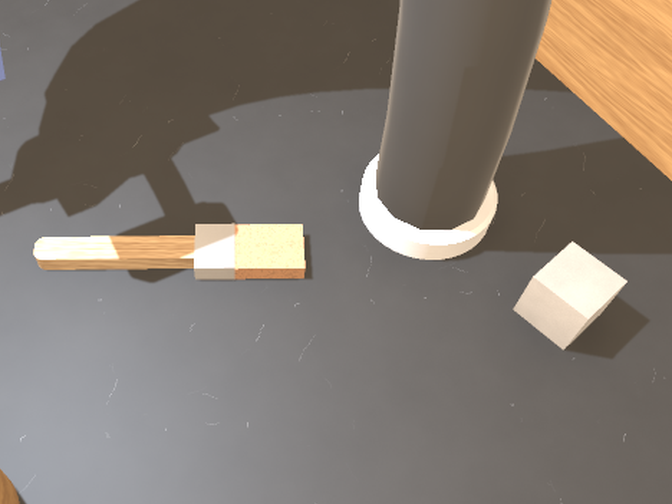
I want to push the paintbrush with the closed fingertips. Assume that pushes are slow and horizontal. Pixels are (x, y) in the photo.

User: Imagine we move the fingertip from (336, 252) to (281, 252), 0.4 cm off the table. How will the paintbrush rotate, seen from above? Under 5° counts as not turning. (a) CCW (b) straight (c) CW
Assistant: b
